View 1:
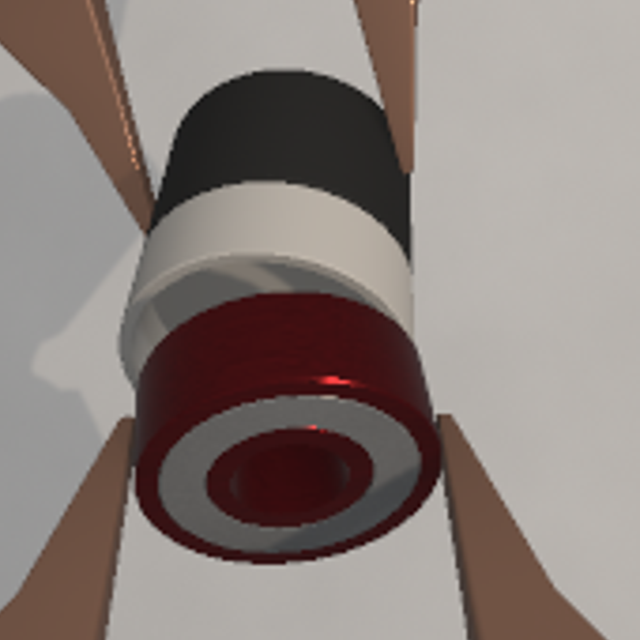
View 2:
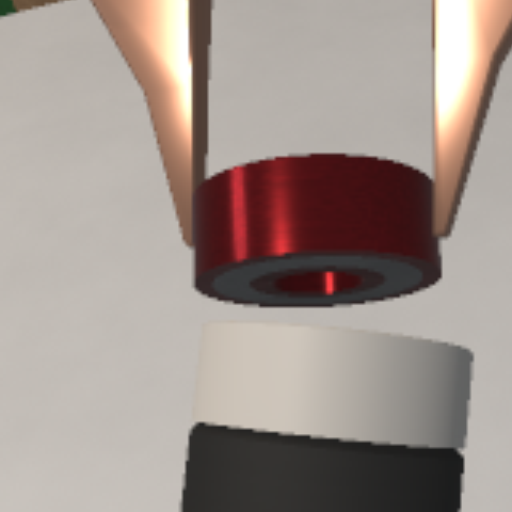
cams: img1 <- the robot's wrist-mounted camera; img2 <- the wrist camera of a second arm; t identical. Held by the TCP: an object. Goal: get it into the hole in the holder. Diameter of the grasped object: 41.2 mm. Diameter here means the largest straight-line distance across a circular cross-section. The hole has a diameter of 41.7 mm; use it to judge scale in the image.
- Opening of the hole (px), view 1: (265, 363)
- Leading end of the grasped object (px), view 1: (281, 391)
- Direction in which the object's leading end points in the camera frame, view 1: [-0.10, -0.62, 0.78]
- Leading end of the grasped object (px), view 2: (317, 283)
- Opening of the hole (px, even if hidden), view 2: (337, 339)
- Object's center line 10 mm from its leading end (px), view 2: (315, 225)
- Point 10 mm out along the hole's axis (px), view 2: (343, 281)
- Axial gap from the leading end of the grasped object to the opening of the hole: 8.9 mm
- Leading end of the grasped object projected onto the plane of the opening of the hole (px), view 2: (312, 335)
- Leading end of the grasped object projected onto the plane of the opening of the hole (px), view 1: (285, 346)
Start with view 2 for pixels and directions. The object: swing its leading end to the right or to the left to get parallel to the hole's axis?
Left
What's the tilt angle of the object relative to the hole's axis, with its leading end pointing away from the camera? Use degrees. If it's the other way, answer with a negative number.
-5
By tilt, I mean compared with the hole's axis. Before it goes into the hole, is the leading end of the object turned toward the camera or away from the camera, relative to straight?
toward
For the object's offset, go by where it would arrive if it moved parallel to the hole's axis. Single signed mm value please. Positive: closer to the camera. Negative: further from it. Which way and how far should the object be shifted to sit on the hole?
-2.7
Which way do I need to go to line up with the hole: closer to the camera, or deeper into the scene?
Deeper into the scene.
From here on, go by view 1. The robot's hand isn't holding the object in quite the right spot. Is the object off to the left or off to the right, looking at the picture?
It's off to the right.
